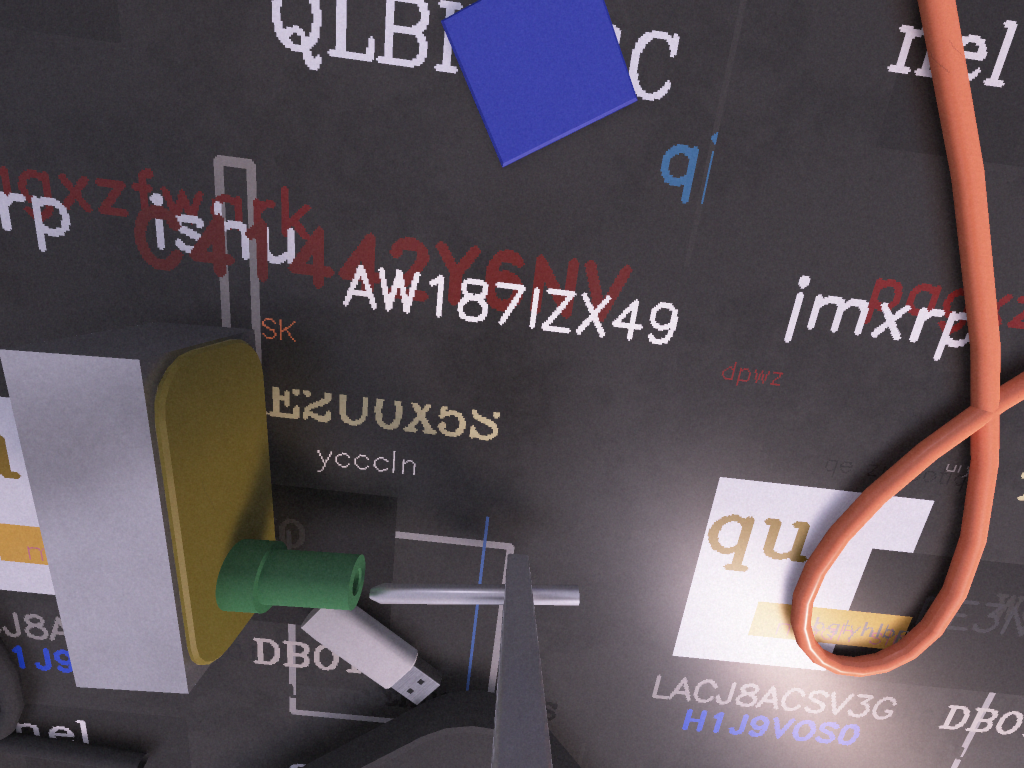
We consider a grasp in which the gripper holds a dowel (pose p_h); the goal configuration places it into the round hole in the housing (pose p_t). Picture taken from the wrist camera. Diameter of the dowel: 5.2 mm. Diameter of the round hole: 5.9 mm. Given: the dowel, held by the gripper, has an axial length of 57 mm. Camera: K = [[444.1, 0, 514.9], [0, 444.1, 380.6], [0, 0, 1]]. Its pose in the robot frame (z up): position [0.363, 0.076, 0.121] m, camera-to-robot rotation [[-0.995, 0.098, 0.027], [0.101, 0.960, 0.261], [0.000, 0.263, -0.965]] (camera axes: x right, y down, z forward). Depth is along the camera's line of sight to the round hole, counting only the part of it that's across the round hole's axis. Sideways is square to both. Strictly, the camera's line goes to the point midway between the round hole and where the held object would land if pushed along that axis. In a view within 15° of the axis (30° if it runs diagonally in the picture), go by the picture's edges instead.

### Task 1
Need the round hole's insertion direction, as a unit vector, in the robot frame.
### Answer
[0.98, -0.18, 0.00]
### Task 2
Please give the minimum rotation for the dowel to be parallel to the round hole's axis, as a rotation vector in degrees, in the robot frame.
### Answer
[0, 0, -4]
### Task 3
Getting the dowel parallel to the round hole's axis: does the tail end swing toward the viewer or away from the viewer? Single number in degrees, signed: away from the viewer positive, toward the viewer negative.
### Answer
2
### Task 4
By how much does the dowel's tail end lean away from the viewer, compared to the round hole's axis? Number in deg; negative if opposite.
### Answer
-2
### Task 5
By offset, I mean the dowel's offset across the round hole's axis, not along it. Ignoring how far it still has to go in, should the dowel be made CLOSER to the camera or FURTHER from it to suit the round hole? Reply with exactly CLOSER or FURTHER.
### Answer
CLOSER
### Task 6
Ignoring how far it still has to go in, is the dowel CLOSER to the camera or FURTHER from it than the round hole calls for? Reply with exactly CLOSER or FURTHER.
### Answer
FURTHER
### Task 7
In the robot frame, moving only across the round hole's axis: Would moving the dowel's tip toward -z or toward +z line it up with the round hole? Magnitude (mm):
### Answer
+z, 2 mm
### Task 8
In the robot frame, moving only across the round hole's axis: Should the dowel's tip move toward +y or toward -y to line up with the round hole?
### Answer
-y
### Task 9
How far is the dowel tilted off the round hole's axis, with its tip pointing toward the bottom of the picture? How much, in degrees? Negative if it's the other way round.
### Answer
3
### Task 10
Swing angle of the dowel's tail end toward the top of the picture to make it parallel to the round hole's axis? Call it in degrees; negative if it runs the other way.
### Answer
-3
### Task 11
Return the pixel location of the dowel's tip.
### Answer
(371, 593)
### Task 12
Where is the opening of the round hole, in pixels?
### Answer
(357, 581)
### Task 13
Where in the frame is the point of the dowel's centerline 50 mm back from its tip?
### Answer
(552, 594)
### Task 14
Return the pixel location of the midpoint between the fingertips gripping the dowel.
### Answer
(515, 579)
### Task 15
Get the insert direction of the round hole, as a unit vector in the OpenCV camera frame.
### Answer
[-1.00, -0.08, -0.02]
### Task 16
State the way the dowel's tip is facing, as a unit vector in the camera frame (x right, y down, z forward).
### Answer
[-1.00, -0.01, -0.01]
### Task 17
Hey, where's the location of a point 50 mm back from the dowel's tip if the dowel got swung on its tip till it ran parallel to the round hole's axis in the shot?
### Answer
(551, 605)
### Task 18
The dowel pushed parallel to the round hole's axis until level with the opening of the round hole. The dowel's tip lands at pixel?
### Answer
(360, 592)
